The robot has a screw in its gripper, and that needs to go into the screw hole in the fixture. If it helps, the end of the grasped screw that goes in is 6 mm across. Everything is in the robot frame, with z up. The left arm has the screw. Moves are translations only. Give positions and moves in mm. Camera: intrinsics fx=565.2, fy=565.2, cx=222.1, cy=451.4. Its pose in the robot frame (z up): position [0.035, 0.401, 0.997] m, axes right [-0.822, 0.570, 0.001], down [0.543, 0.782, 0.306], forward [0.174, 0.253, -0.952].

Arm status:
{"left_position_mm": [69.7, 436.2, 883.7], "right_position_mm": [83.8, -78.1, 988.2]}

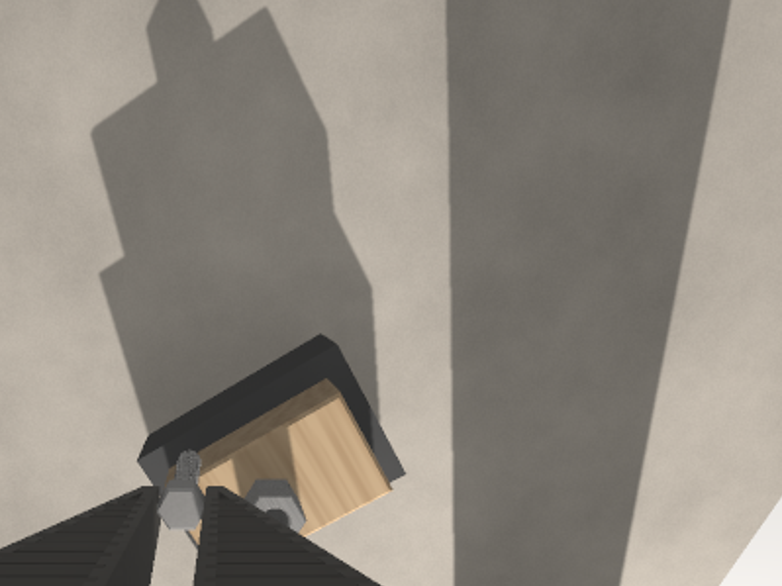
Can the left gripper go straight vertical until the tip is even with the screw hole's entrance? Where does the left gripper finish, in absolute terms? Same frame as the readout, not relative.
[69.7, 436.2, 882.1]
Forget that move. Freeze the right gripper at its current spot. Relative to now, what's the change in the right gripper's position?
[0.0, 0.0, 0.0]
